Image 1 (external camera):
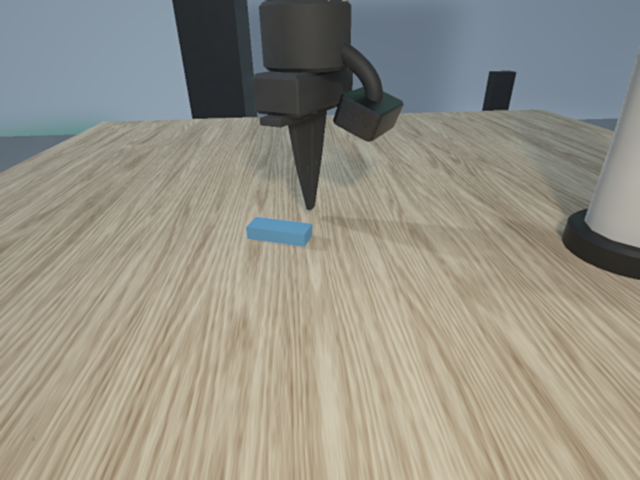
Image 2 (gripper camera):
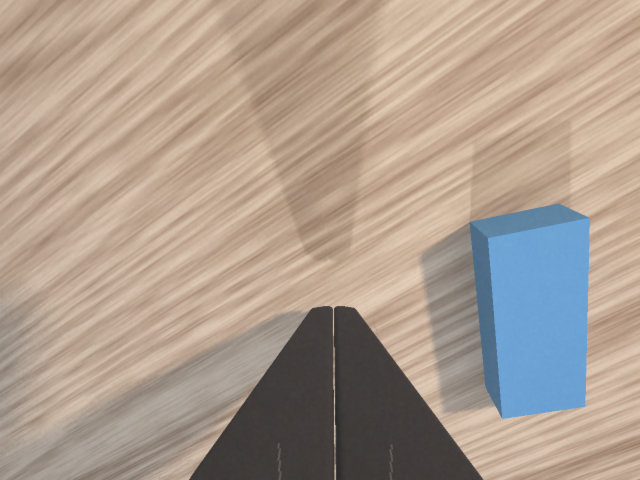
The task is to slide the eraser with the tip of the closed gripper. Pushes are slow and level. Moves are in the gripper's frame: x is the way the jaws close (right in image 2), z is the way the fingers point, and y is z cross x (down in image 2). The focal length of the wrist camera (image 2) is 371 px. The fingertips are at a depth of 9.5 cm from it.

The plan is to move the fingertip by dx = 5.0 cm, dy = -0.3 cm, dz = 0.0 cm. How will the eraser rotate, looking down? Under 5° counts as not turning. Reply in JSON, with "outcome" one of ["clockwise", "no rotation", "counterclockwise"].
{"outcome": "clockwise"}

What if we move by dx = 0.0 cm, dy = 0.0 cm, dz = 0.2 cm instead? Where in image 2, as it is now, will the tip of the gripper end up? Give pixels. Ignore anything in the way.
[333, 306]
